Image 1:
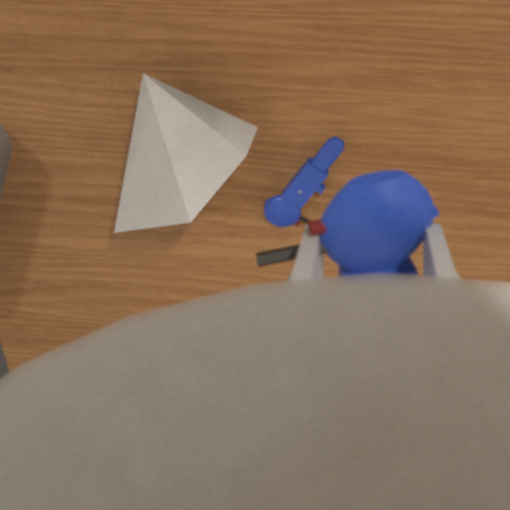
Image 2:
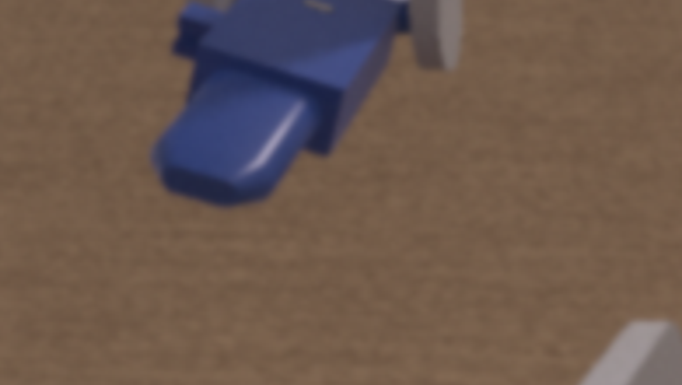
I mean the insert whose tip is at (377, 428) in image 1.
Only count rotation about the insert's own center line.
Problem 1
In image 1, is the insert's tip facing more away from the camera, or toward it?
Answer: Away
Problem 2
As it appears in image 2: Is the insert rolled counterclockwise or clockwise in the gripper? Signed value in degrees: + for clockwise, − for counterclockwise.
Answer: 17
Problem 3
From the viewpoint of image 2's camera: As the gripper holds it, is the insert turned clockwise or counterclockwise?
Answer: Clockwise
